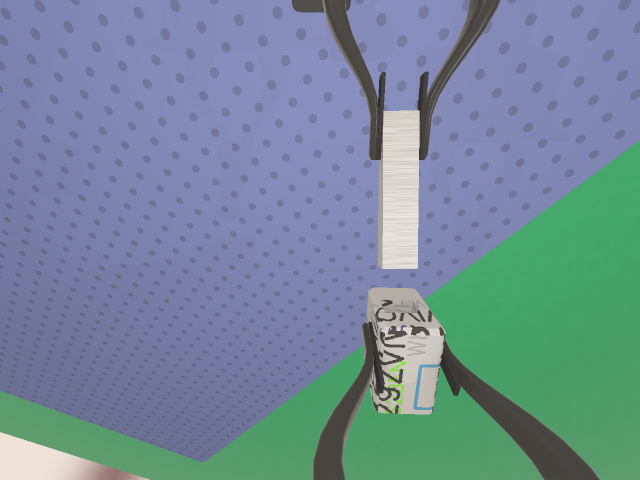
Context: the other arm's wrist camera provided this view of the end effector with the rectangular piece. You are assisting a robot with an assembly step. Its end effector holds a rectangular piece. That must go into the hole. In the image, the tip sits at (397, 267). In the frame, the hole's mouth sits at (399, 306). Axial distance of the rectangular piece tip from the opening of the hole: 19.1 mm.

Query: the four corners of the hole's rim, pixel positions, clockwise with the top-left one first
(380, 299), (413, 300), (420, 313), (384, 312)
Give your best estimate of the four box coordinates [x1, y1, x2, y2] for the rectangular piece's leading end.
[378, 265, 417, 269]
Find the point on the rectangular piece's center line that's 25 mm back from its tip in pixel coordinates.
(397, 212)
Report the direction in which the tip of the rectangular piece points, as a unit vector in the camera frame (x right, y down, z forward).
[0.01, 1.00, 0.06]
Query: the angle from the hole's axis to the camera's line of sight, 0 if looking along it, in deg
61.9
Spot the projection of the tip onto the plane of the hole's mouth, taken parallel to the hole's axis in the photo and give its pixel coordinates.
(393, 304)
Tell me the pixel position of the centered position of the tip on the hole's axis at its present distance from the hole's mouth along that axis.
(403, 268)
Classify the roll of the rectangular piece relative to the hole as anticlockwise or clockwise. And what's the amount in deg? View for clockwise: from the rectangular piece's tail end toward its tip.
0.3 deg clockwise
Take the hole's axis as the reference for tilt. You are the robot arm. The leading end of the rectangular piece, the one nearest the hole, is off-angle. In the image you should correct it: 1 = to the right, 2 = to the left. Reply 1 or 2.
2
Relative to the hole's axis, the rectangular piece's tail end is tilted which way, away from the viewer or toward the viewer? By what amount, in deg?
11.6 deg away
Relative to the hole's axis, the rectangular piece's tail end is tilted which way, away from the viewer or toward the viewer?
Away
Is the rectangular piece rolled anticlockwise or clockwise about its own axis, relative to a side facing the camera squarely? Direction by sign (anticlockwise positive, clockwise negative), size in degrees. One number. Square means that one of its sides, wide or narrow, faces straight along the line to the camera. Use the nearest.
14.0
